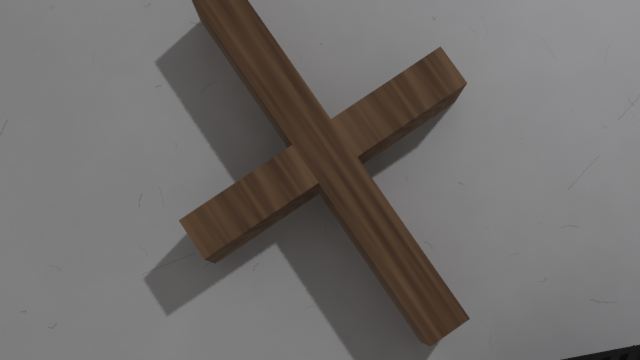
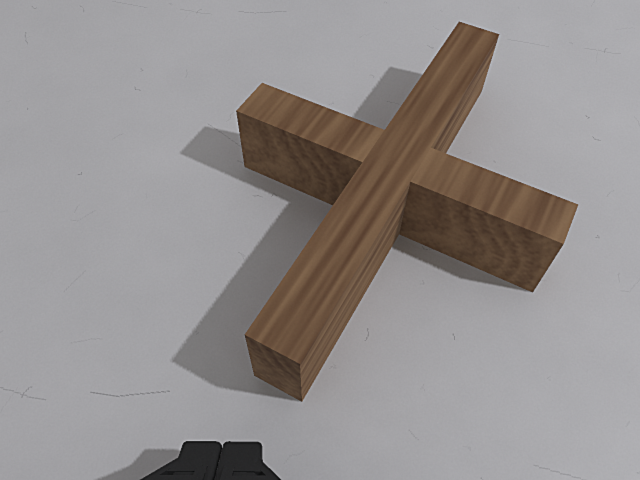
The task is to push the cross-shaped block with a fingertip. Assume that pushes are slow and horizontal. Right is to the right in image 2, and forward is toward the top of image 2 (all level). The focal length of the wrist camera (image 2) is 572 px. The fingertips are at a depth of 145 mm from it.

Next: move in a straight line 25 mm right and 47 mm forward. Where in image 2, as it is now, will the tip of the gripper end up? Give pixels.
[322, 302]

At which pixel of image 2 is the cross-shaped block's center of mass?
[392, 183]

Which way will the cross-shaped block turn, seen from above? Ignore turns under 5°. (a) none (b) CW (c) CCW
a
